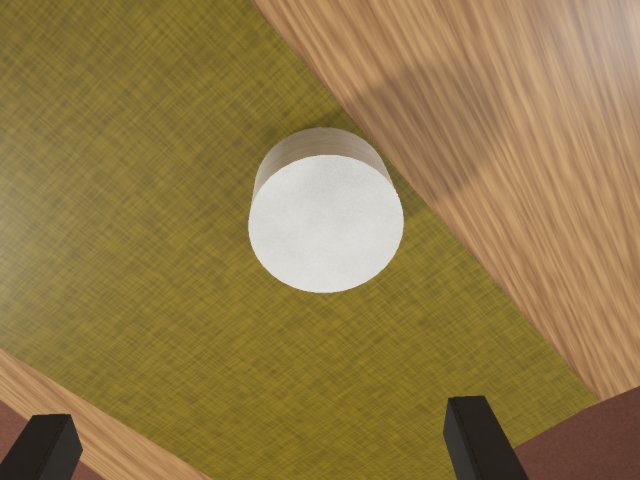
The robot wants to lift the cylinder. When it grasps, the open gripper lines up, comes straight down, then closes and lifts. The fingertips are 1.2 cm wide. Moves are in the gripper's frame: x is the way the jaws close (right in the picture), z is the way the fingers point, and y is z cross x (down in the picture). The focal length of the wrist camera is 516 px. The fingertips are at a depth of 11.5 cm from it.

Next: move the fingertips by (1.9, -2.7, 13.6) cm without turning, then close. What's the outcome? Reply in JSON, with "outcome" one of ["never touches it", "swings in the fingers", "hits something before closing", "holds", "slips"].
{"outcome": "never touches it"}
